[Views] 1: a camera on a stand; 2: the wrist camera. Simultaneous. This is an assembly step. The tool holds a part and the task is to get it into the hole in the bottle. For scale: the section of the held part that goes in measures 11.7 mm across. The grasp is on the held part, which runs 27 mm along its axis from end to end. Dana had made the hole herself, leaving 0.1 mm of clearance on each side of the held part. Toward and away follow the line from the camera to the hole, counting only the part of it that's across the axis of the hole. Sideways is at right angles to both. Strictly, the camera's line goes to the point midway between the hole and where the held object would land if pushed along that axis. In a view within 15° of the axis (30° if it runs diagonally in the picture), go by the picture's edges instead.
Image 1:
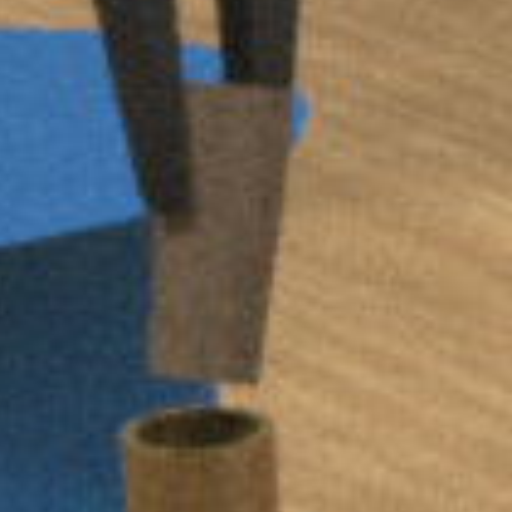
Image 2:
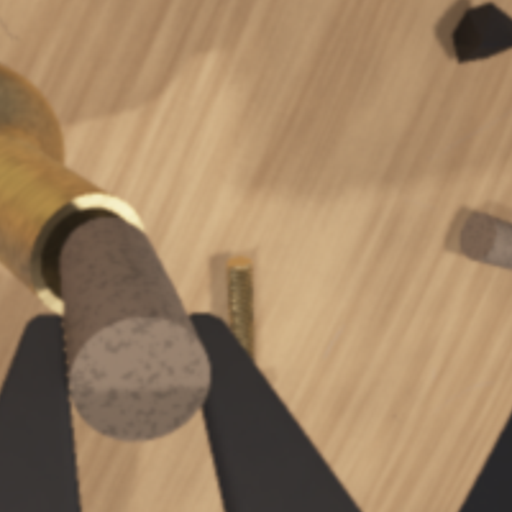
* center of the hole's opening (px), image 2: (89, 256)
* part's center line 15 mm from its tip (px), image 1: (217, 220)
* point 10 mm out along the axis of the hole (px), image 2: (129, 287)

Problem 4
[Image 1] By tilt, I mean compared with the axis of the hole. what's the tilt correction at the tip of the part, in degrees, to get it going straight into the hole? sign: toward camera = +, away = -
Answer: -17°

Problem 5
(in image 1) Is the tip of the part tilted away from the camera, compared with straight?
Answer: No

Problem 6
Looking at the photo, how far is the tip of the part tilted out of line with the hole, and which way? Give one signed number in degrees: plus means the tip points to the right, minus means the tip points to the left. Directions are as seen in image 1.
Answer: -10°

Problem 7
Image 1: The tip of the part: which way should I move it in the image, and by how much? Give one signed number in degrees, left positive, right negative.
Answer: -10°

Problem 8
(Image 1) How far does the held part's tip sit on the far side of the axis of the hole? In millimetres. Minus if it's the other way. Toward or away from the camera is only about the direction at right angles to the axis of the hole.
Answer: -0.6
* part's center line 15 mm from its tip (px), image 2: (123, 320)
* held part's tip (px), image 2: (107, 261)
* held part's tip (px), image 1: (203, 381)
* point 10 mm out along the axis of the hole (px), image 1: (188, 326)
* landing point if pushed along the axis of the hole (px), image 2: (88, 247)
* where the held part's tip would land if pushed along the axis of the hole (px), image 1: (207, 430)
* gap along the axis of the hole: 4.8 mm
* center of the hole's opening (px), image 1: (196, 429)
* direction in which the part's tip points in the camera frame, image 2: [0.00, -0.36, 0.93]
